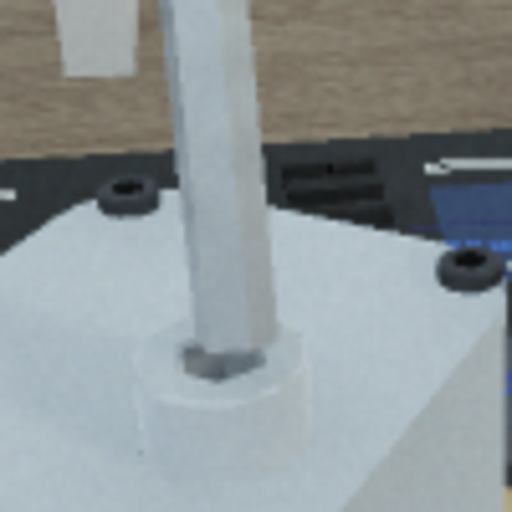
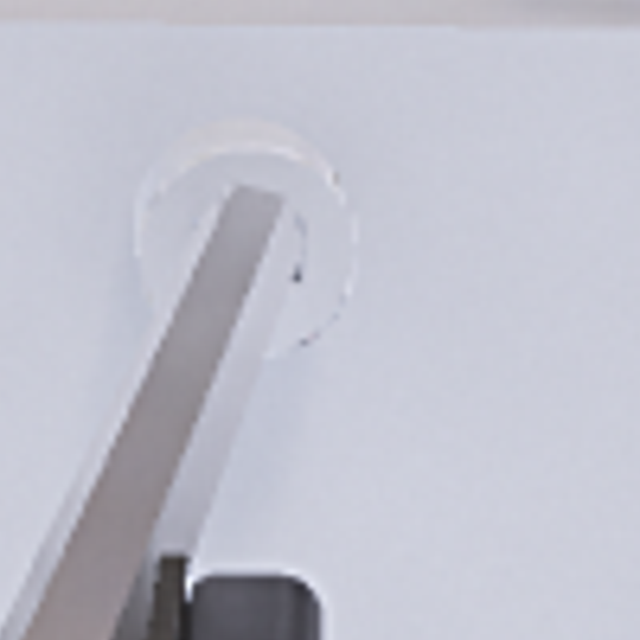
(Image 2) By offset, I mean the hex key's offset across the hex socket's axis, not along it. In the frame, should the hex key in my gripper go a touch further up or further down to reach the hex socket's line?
down
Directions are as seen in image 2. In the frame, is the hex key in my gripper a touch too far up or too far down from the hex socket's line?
up
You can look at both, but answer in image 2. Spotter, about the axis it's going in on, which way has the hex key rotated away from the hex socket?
Counterclockwise
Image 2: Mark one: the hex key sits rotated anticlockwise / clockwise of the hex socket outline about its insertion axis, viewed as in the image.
anticlockwise
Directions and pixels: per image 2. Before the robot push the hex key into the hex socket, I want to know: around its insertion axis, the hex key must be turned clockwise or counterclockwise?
Clockwise
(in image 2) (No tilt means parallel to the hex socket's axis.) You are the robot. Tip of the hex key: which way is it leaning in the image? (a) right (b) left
a
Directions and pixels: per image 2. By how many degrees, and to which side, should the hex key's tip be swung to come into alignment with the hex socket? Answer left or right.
14 degrees, left
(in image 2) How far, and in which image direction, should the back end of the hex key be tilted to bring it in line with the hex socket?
14° to the right
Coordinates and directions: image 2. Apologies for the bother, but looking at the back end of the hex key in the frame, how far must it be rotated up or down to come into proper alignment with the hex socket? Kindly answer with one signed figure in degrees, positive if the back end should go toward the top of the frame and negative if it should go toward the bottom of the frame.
+9°
